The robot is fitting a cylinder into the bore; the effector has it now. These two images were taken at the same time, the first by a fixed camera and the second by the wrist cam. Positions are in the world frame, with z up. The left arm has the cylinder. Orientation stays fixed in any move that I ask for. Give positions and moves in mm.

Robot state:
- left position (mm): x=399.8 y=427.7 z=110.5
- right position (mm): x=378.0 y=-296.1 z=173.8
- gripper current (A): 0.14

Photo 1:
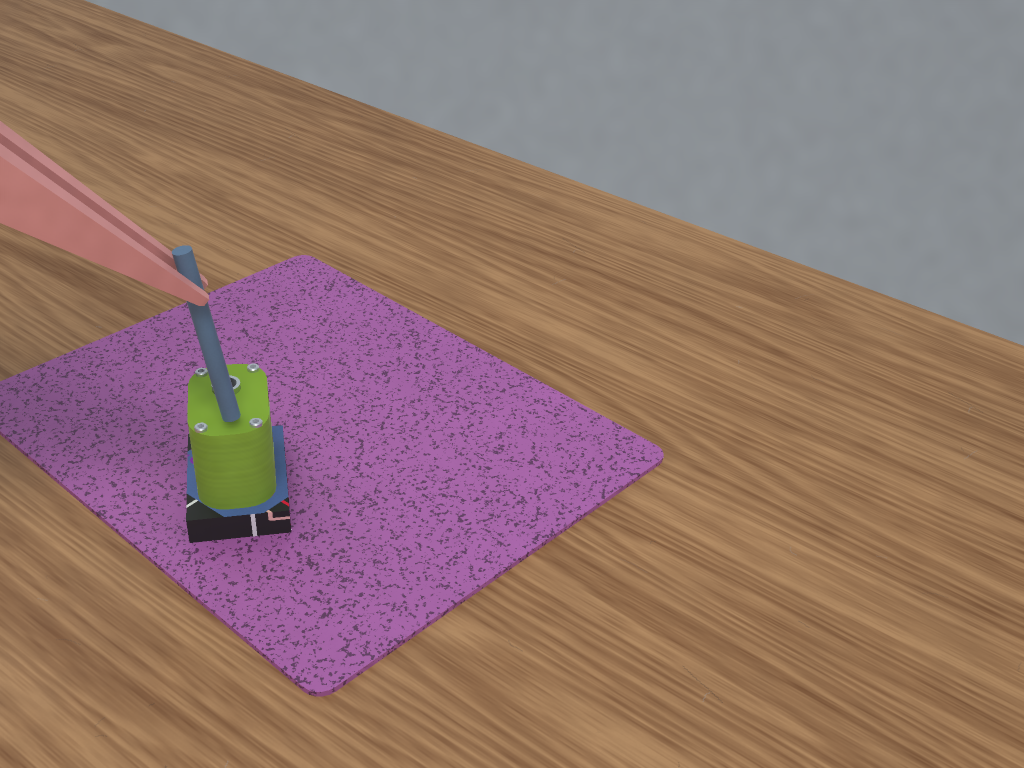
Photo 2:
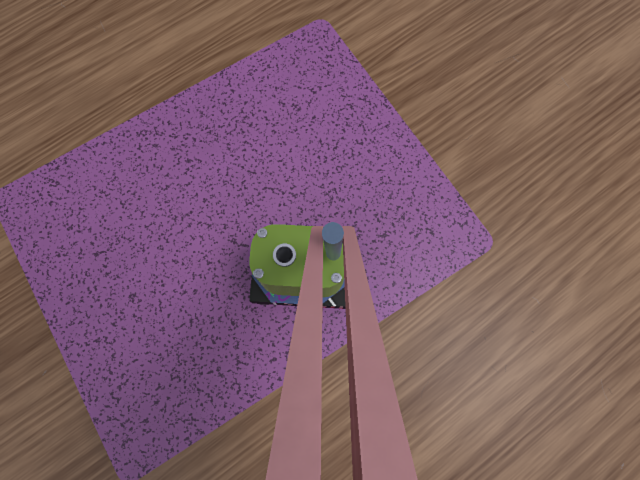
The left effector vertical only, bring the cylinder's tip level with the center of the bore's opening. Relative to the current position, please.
x=0.0 y=0.0 z=-0.7
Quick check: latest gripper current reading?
0.14 A
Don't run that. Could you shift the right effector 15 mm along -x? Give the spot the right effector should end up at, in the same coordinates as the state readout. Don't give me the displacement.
x=363.0 y=-296.1 z=173.8
